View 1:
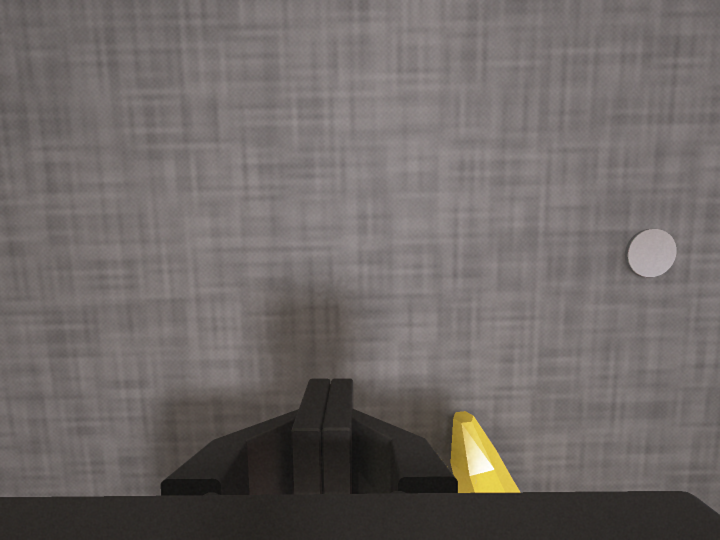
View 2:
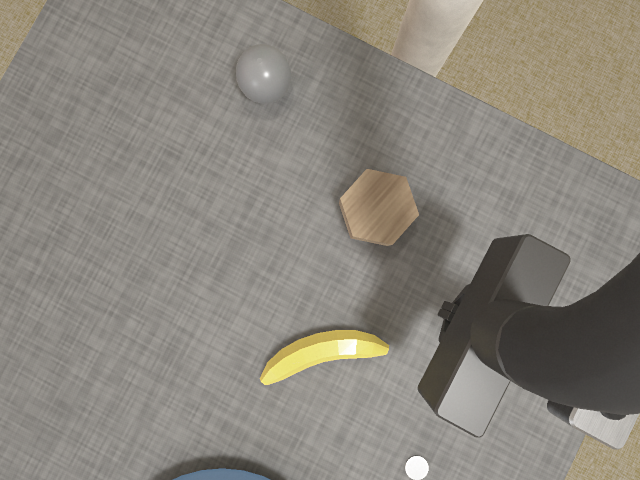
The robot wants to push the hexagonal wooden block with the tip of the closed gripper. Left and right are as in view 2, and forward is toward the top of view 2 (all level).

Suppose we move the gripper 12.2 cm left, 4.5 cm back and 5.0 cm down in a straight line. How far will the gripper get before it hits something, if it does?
About 7.6 cm
